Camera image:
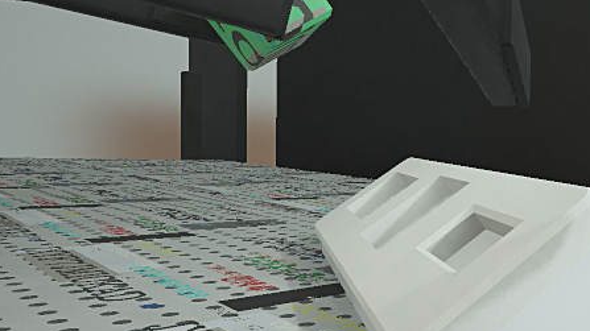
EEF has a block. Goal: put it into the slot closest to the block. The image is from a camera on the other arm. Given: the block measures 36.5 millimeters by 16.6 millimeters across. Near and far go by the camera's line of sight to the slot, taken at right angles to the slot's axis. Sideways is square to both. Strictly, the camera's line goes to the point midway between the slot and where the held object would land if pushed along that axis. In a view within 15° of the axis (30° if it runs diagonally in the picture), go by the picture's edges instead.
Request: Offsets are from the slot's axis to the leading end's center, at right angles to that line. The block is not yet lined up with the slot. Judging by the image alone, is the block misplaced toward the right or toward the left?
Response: Toward the left
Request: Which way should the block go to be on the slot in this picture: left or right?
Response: right
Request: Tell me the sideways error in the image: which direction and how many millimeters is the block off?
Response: Left, 7.5 mm
